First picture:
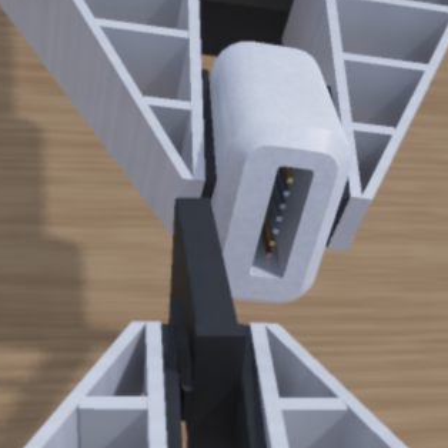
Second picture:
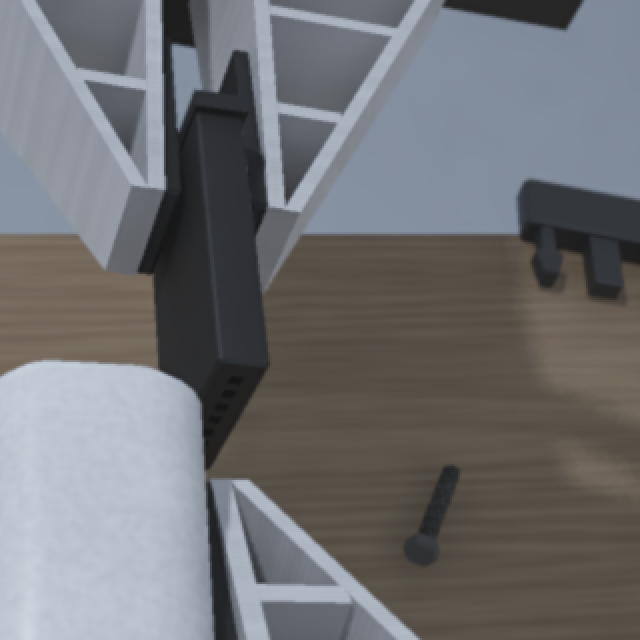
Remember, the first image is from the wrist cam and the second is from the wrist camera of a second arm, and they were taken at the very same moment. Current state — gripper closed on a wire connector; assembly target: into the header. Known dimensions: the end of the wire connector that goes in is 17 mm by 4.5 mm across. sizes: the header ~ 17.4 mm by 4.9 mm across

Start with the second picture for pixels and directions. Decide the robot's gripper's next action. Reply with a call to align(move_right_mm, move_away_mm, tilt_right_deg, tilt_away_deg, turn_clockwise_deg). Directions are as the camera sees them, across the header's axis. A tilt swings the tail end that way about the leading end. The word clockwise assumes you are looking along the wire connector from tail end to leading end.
align(-11.9, -4.5, 1, 3, 7)
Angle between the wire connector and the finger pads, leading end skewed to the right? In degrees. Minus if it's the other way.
2
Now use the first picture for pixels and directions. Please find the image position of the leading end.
(188, 254)
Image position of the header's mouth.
(280, 225)
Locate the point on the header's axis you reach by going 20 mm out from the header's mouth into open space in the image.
(302, 316)
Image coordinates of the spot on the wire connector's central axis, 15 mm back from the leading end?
(200, 323)
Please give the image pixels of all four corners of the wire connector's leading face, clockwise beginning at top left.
(174, 196), (210, 196), (202, 308), (169, 308)
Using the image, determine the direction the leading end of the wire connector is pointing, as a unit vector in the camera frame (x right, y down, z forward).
[-0.10, -0.64, 0.76]
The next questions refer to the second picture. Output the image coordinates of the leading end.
(214, 419)
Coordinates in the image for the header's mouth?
(72, 448)
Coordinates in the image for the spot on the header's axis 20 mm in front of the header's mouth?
(74, 265)
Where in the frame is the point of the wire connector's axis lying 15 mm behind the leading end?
(202, 283)
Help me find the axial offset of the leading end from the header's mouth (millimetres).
6
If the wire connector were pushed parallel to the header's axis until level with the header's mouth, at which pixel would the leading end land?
(217, 474)
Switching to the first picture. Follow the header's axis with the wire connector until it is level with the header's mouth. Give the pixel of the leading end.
(186, 231)
